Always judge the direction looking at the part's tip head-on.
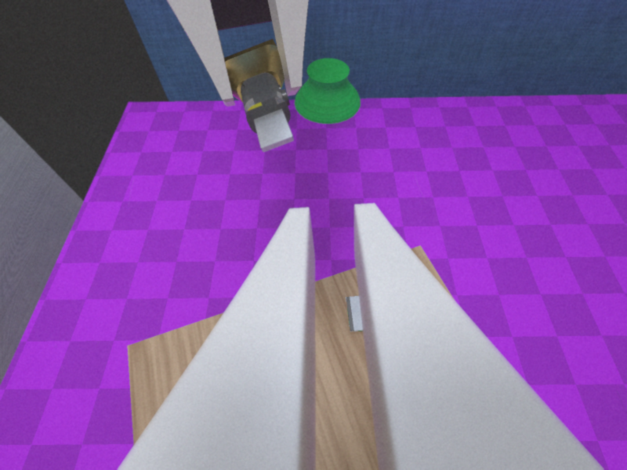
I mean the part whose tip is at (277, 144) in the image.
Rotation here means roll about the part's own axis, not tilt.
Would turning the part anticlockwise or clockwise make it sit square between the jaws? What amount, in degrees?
Clockwise, 12°

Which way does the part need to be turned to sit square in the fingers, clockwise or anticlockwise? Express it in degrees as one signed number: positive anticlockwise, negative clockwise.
-12
